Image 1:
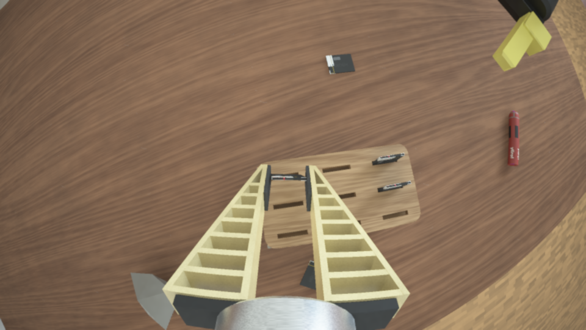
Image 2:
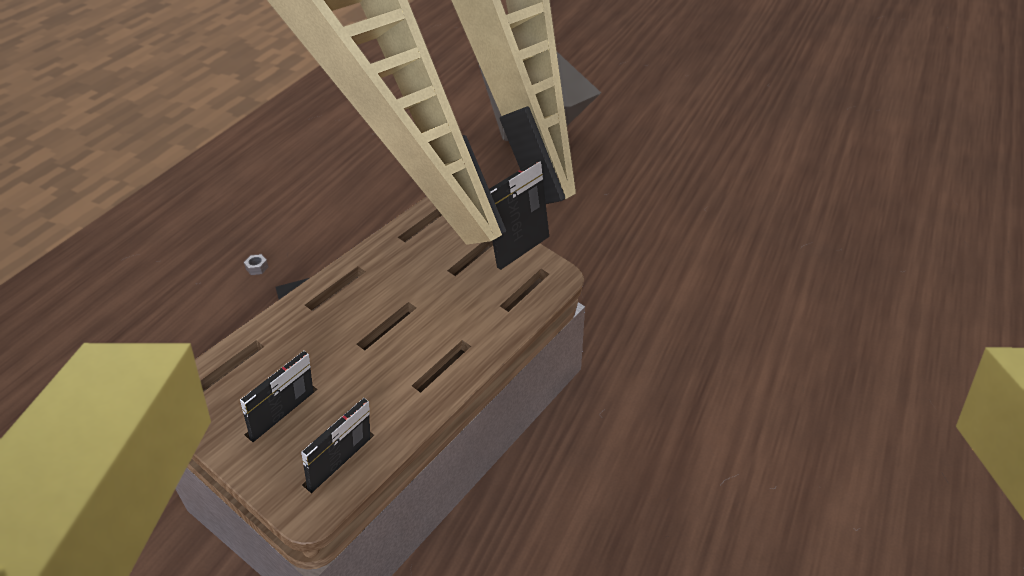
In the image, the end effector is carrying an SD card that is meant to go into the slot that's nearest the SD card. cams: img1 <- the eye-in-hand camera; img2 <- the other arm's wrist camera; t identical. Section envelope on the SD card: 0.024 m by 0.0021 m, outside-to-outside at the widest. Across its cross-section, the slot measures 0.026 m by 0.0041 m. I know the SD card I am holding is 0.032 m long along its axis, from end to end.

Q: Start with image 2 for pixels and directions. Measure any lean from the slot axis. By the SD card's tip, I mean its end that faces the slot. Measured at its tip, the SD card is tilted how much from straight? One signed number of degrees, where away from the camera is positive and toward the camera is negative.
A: -6°
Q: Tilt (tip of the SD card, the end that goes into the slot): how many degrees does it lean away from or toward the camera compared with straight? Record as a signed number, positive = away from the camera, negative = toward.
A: -6°
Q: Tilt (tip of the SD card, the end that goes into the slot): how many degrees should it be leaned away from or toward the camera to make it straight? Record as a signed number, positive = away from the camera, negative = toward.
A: 6°
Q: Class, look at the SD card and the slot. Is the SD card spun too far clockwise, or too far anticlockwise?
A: clockwise
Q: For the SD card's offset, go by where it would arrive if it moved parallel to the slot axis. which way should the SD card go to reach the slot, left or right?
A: right
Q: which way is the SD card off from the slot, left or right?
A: left
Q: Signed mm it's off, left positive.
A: 3 mm
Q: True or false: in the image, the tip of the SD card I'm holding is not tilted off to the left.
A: True
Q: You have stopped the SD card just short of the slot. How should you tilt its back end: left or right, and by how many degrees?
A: Right, 15°
